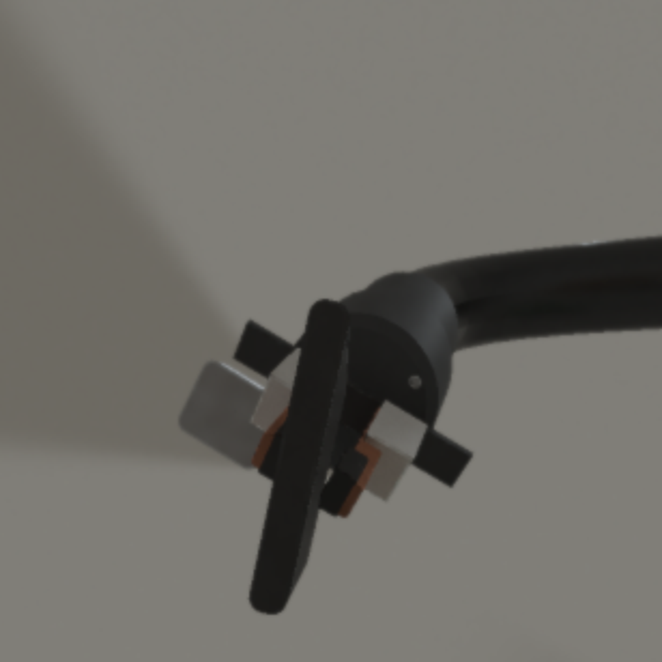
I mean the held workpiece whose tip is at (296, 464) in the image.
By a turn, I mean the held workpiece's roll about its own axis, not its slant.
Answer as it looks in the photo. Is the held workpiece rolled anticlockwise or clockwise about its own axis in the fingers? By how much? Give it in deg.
17° anticlockwise
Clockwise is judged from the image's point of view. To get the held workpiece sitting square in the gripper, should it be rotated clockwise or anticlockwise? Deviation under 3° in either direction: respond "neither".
clockwise
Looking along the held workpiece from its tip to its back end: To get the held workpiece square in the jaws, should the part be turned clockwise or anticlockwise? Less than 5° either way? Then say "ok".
clockwise
